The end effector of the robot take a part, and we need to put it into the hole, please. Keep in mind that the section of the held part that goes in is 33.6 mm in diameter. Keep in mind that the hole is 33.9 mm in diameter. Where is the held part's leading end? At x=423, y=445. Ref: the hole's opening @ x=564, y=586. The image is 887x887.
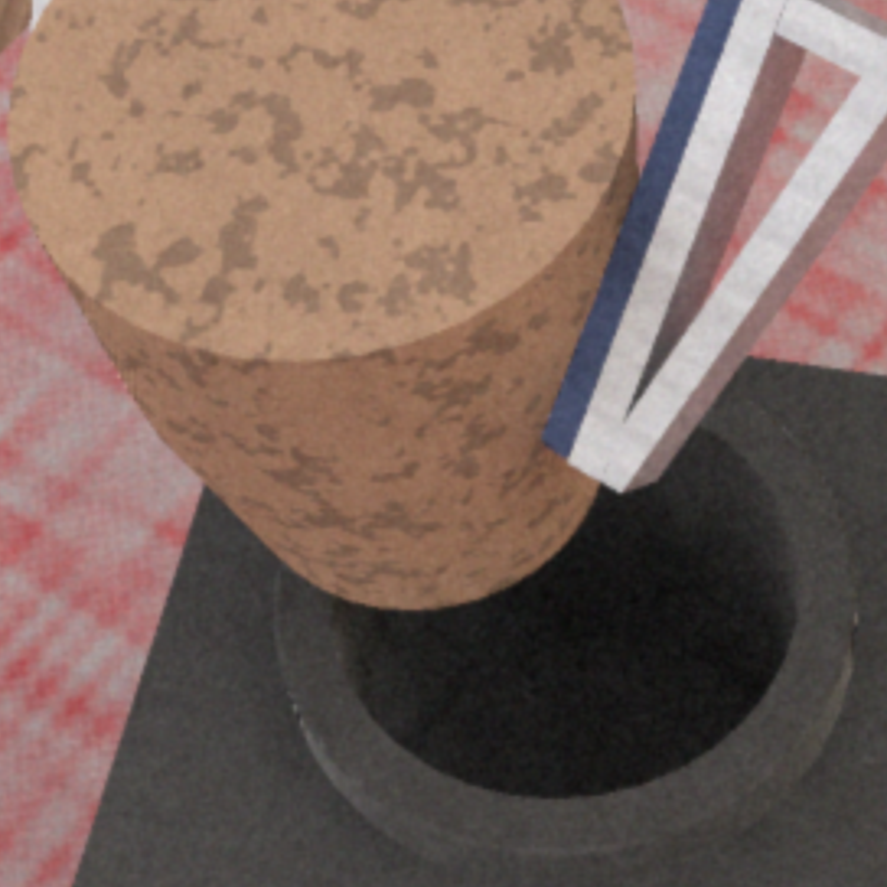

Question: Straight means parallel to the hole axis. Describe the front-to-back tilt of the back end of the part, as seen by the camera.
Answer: Leaning toward the camera
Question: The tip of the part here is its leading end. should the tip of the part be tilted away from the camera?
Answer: no
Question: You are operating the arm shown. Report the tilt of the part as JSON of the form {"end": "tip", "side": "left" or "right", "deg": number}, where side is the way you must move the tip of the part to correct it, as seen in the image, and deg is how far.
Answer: {"end": "tip", "side": "left", "deg": 2}
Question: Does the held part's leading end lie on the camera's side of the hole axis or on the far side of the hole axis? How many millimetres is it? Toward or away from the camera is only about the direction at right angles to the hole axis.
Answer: 9 mm to the far side
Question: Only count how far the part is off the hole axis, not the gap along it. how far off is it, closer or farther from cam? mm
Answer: farther, 9 mm
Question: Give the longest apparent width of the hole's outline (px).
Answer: 470
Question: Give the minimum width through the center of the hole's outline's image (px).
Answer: 404
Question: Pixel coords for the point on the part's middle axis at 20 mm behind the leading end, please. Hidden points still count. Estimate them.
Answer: x=376, y=281
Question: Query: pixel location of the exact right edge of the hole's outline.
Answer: x=794, y=544
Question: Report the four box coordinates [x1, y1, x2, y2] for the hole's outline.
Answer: [331, 391, 799, 798]
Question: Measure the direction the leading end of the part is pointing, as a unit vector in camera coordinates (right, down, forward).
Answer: [0.04, 0.40, 0.91]
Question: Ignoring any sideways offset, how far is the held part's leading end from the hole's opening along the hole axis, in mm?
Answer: 8 mm
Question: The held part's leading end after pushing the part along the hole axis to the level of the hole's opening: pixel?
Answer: x=437, y=505
